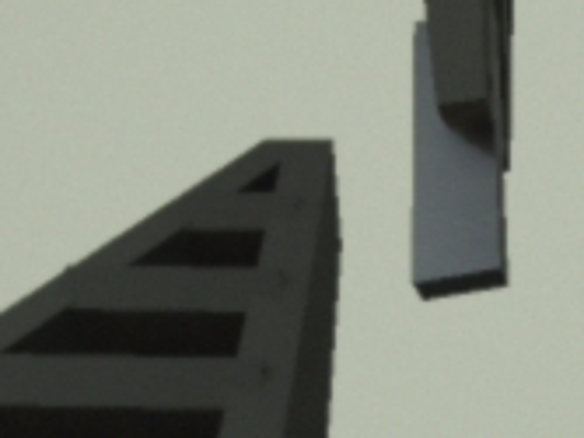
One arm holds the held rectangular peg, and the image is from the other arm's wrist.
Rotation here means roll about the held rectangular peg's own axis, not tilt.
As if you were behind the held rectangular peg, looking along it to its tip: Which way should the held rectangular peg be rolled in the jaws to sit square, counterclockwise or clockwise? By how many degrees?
counterclockwise, 5°
